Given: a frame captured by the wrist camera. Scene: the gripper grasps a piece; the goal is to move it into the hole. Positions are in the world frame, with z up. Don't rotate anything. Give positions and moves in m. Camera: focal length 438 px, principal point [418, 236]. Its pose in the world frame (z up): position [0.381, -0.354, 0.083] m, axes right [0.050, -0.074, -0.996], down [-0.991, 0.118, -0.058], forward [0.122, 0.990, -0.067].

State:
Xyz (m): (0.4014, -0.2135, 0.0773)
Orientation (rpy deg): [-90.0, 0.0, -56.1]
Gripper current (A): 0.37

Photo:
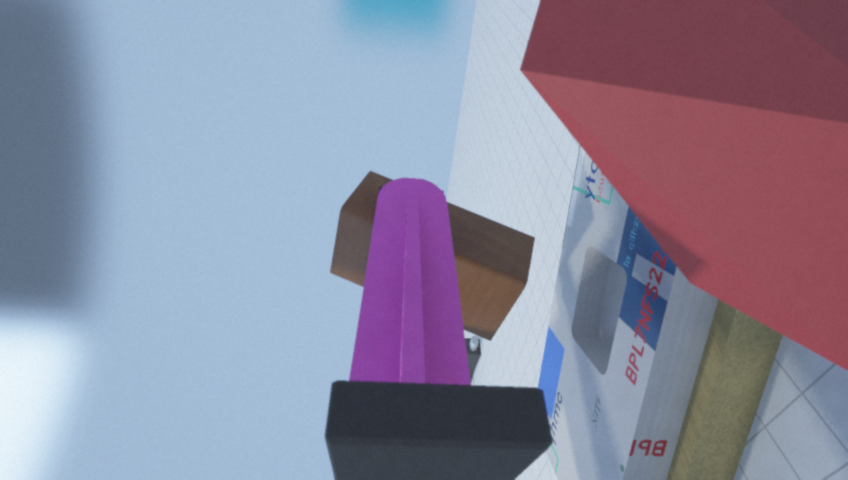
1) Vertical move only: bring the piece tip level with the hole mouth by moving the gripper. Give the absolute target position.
(0.4014, -0.2135, 0.0557)
